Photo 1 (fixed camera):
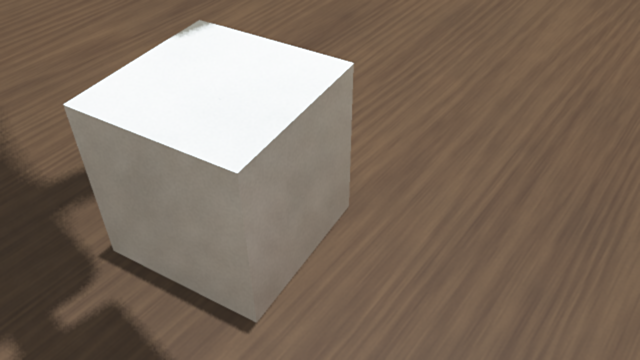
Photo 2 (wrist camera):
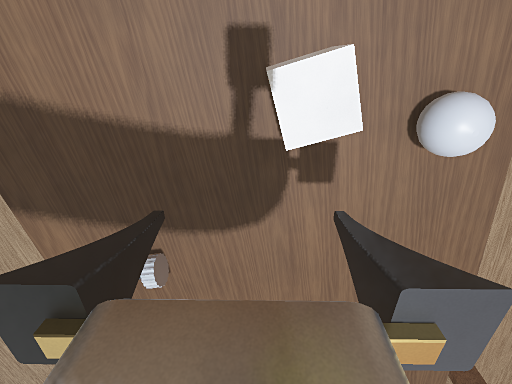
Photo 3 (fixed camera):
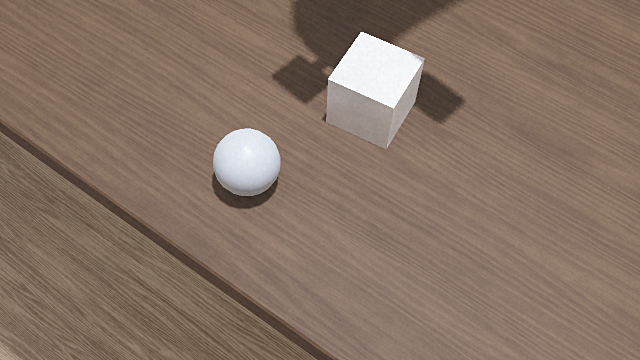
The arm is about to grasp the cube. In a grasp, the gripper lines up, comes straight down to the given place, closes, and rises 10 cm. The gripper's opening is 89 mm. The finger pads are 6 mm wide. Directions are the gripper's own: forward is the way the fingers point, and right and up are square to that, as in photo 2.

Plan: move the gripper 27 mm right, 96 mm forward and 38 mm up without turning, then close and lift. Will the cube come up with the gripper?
No.

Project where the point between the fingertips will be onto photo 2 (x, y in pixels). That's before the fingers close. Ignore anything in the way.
(287, 107)

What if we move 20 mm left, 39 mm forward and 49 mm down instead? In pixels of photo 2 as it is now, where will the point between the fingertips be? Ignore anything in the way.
(225, 241)

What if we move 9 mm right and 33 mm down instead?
(265, 262)

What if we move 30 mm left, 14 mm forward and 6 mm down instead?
(198, 211)

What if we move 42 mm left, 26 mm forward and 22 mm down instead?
(187, 221)
